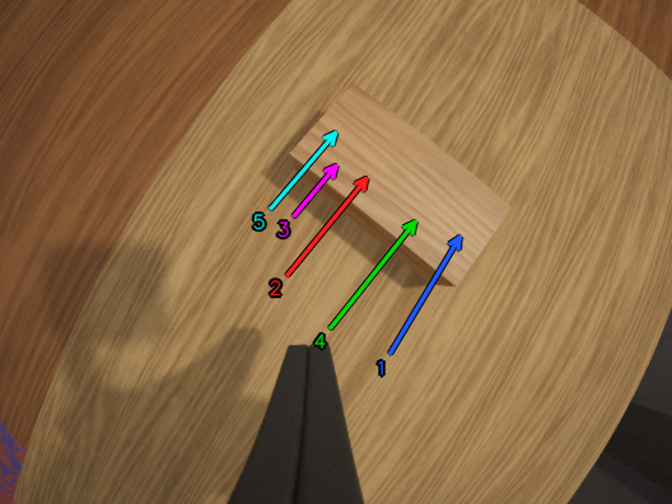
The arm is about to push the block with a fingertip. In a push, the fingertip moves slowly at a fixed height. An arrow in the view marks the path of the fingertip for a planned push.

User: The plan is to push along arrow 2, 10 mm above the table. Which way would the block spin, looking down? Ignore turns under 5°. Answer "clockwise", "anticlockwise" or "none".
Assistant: clockwise
